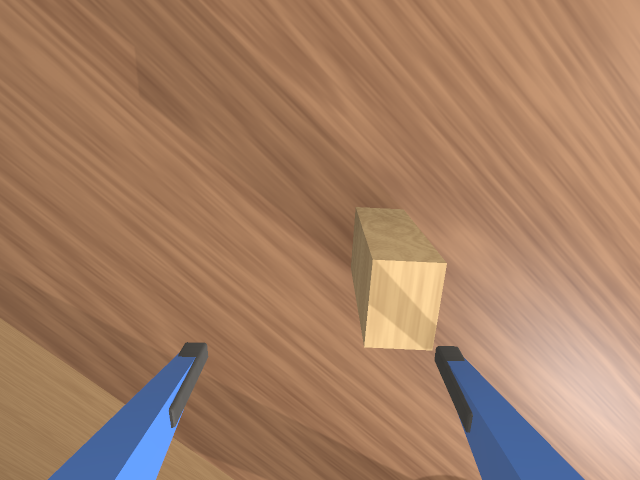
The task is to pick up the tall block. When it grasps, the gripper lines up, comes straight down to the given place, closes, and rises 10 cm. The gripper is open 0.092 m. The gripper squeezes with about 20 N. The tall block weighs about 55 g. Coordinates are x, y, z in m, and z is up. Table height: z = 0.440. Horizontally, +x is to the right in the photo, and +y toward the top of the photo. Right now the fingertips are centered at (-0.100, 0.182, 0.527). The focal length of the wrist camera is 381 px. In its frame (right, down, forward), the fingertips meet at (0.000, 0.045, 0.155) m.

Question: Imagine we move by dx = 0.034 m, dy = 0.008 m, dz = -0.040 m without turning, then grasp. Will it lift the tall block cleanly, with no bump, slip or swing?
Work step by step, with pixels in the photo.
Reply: Open fingertips: (298, 288) and (483, 291)
Their height above the table: 0.046 m
Way in: clear.
The fingers overlap it by 0.037 m from their tips.
Width at the pads: 0.027 m
Once gripped, the pads press on it head-on.
Weight: about 55 g
Center of mass: (387, 266), 0.011 m horizontally from the middle of where it's gripped
The pads can hold that.
Answer: Yes.
